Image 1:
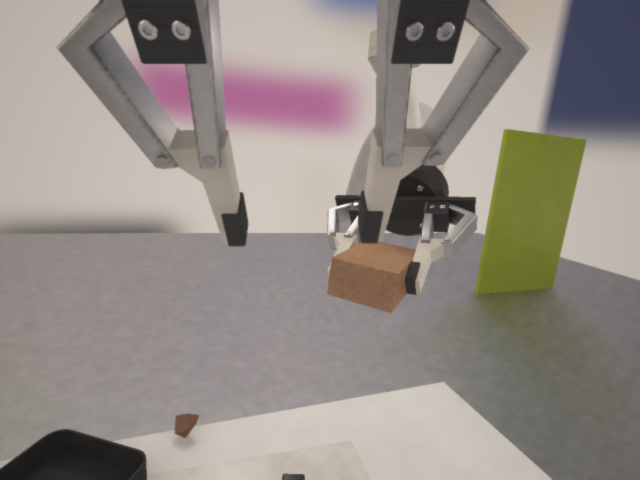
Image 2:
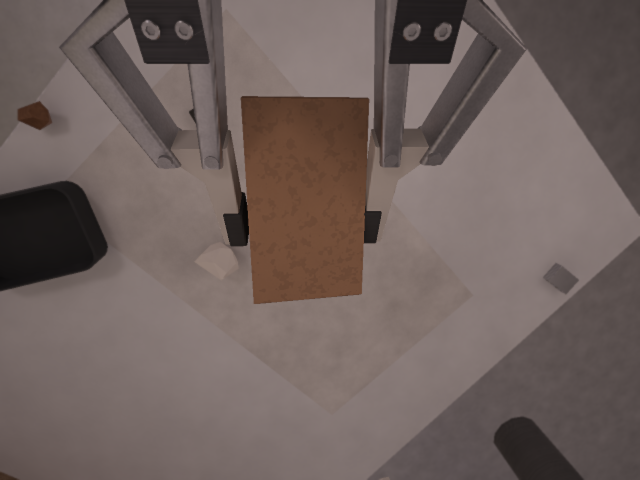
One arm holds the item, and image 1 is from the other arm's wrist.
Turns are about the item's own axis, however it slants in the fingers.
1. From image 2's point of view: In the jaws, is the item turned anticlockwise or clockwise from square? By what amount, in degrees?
Anticlockwise, 8°
